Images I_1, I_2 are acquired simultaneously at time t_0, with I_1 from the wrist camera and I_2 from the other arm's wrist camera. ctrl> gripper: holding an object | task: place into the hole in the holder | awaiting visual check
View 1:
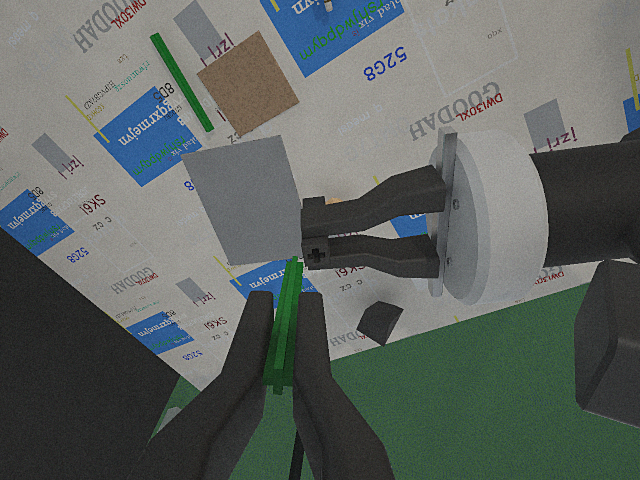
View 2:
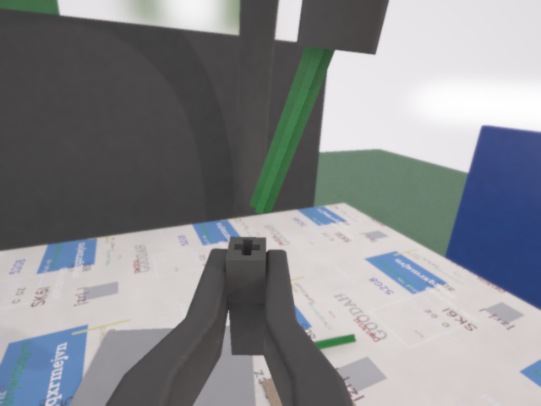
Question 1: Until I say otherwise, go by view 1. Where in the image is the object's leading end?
x=295, y=264
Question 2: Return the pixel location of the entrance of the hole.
x=316, y=255
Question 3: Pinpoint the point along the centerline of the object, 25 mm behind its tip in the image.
x=291, y=287
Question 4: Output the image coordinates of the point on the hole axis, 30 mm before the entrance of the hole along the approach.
x=317, y=300
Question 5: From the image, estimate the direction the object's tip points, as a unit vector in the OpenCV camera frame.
[-0.01, -0.30, 0.95]
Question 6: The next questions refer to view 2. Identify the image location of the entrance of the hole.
x=246, y=247
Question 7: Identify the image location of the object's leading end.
x=260, y=208
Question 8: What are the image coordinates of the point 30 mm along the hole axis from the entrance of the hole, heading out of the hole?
x=245, y=161
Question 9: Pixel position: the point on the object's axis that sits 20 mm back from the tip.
x=280, y=156
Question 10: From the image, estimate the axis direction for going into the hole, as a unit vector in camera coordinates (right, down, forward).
[-0.02, 0.88, 0.48]
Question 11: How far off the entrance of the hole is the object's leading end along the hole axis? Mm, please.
9.7 mm
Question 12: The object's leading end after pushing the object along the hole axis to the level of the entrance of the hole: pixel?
x=260, y=231
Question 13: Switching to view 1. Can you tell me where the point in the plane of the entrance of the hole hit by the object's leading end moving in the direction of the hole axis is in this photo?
x=295, y=251
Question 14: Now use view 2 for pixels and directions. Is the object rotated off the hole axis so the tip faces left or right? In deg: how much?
18° left
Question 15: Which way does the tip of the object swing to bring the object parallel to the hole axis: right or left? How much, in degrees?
18° right
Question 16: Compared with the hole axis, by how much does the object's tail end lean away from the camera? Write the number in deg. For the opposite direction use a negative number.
-3
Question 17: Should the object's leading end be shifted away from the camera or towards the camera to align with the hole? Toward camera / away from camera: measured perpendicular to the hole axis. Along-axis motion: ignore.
Towards
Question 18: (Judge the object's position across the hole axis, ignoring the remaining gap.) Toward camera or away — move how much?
9.0 mm toward the camera.
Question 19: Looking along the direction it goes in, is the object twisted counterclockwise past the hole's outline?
No.
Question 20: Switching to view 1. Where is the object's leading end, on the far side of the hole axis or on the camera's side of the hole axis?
Camera's side
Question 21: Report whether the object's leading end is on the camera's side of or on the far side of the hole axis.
Camera's side
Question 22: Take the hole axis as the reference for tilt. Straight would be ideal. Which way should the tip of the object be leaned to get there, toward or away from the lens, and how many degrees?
Toward the lens, 18°
